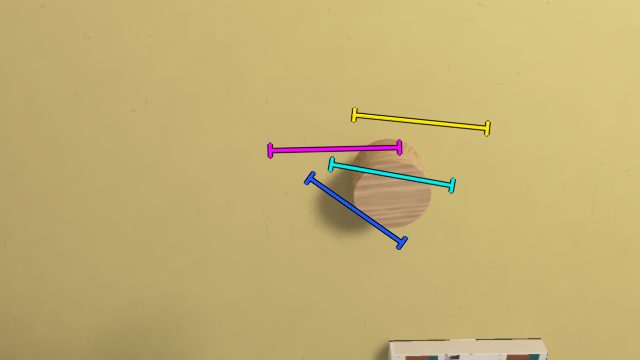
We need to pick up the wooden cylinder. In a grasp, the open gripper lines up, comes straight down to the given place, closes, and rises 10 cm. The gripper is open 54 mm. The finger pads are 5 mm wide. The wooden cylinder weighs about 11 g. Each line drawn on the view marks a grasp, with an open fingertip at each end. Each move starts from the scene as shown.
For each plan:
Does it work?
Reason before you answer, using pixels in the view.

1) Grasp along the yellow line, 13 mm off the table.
Open fingertips: (354, 114) and (487, 128)
Way in: clear.
Between the pads: nothing. They close 12 mm to the side of it.
Answer: No.

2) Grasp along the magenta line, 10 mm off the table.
Open fingertips: (270, 150) and (399, 147)
Way in: a finger hits the wooden cylinder at (403, 165).
Answer: No.
